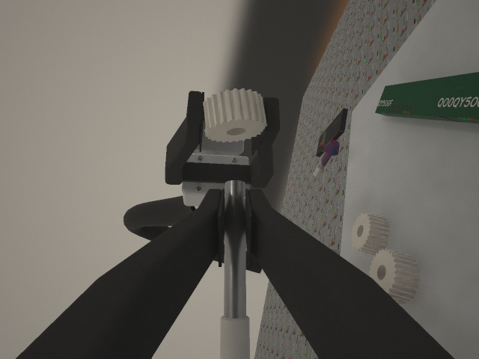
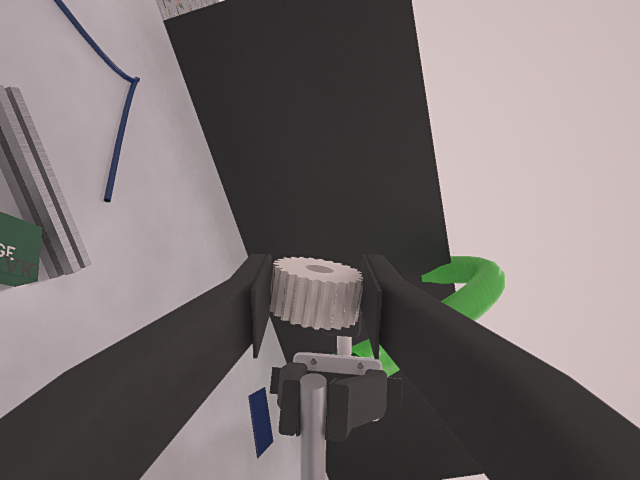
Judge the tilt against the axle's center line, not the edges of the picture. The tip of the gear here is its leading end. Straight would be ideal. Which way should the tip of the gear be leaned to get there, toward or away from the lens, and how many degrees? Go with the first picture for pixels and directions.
Toward the lens, 6°
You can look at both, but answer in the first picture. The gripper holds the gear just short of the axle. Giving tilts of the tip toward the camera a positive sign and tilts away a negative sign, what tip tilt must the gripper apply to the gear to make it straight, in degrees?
+6°
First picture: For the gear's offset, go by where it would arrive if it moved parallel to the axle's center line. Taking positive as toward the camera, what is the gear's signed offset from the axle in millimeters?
+2 mm
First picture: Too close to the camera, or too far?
Too close.
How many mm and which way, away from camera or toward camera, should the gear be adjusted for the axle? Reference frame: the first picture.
2 mm away from the camera.
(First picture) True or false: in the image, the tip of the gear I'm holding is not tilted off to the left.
True
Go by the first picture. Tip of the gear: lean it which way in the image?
Left
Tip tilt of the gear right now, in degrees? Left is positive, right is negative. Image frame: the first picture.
-8°
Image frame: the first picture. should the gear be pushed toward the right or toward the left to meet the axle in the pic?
toward the left
